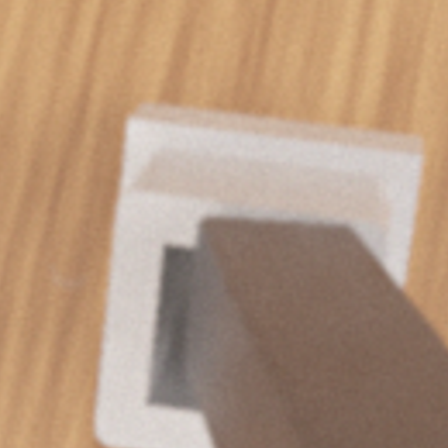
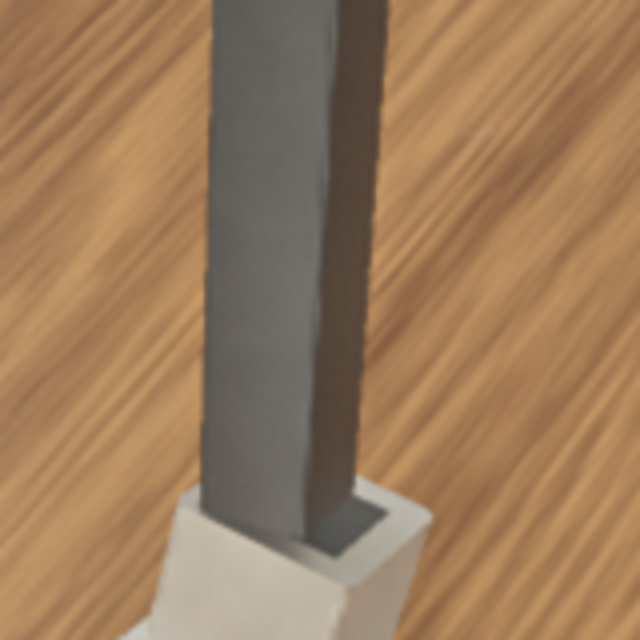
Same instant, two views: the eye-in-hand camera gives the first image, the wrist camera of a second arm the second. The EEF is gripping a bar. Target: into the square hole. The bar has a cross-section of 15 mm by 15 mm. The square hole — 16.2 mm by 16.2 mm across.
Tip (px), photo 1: (270, 298)
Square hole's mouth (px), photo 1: (238, 336)
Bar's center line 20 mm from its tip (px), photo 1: (300, 356)
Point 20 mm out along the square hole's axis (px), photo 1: (218, 400)
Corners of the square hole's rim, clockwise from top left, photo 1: (162, 242), (335, 265), (313, 429), (144, 405)
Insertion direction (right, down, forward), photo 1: [0.15, -0.28, 0.95]
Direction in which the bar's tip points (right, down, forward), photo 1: [-0.05, -0.26, 0.96]
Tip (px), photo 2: (277, 500)
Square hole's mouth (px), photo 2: (308, 507)
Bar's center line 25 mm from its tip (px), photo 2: (286, 309)
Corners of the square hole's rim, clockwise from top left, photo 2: (222, 503), (283, 459), (391, 511), (335, 560)
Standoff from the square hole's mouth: 1.8 mm
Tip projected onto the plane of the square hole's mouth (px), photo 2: (273, 512)
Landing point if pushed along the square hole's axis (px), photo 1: (271, 293)

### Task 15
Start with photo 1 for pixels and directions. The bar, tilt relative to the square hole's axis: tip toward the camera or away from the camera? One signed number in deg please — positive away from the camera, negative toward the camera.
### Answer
4

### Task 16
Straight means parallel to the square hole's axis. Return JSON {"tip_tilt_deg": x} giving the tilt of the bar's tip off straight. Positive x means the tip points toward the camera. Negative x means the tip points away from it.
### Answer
{"tip_tilt_deg": -4}

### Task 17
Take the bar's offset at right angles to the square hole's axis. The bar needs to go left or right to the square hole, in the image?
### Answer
Left

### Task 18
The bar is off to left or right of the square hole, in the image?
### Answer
Right

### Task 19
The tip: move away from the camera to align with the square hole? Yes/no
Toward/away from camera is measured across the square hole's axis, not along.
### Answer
Yes

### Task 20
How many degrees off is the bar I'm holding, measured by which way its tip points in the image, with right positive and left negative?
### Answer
-11°

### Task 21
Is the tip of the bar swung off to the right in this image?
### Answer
No.

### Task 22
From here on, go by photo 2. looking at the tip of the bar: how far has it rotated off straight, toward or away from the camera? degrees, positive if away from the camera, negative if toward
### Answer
-2°

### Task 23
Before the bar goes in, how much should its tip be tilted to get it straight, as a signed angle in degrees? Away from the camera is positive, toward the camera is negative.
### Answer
+2°
